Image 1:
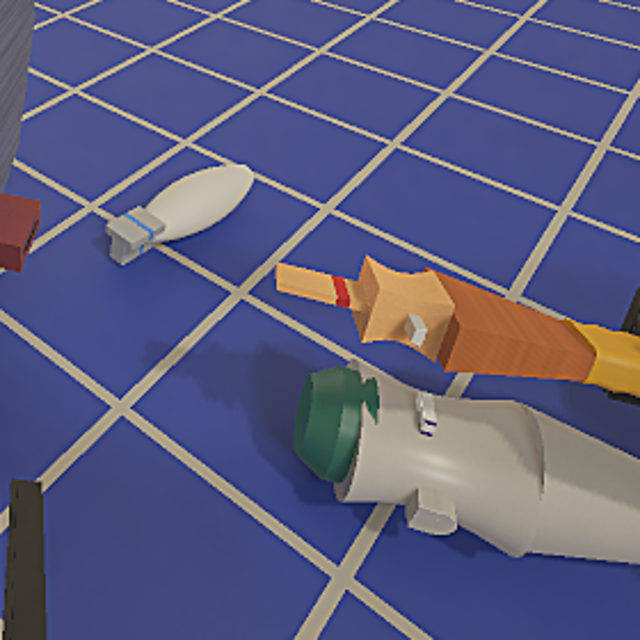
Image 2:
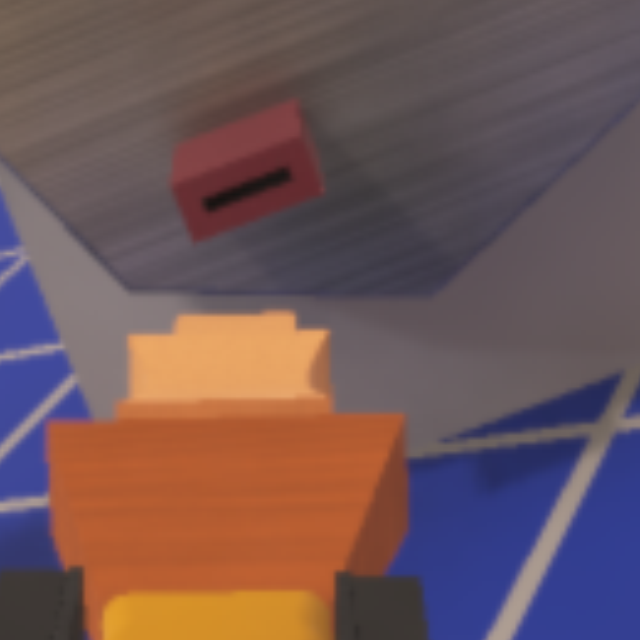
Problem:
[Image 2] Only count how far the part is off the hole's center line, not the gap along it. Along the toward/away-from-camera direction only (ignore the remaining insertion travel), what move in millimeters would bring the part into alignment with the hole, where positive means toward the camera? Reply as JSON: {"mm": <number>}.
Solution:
{"mm": -3}
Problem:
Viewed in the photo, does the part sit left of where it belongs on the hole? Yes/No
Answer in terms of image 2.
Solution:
Yes
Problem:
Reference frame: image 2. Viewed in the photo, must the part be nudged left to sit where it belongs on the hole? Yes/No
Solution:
No
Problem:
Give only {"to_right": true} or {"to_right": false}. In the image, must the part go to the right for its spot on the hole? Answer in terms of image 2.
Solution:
{"to_right": true}
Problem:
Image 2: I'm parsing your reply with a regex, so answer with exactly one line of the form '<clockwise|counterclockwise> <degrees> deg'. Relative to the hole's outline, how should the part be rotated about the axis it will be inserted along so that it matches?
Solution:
counterclockwise 19 deg
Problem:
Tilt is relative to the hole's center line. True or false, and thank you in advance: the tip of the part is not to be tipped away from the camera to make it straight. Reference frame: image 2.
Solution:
False
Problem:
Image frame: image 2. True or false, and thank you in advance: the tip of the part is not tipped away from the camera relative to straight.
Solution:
True
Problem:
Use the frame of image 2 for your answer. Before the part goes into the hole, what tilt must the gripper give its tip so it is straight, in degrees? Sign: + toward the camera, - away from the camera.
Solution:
-2°
